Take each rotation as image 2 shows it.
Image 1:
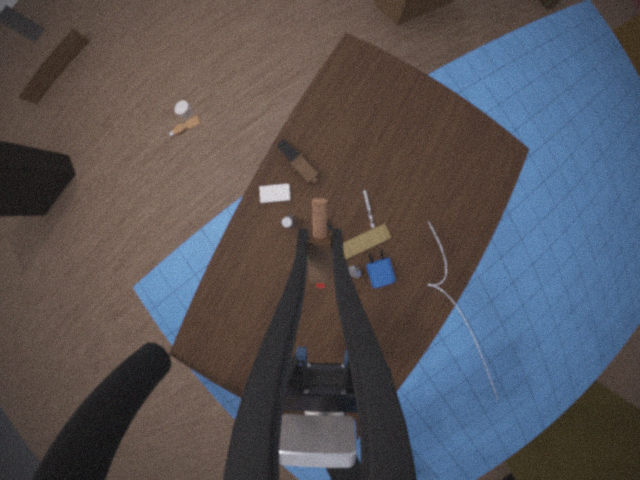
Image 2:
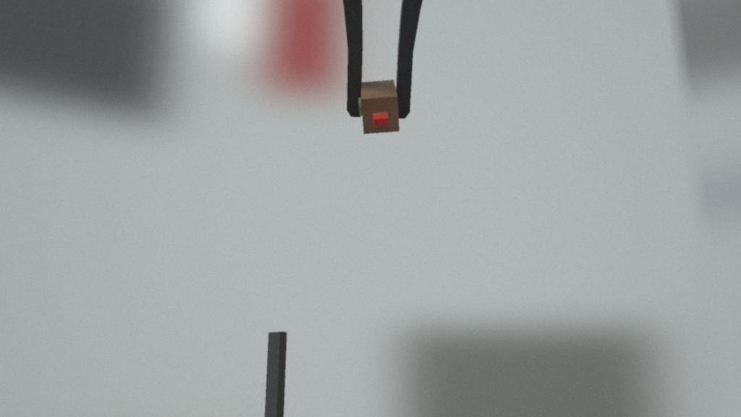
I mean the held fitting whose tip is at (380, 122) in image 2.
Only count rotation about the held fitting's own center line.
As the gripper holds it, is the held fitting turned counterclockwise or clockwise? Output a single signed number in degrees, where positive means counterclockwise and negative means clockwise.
6
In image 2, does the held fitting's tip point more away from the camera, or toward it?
toward
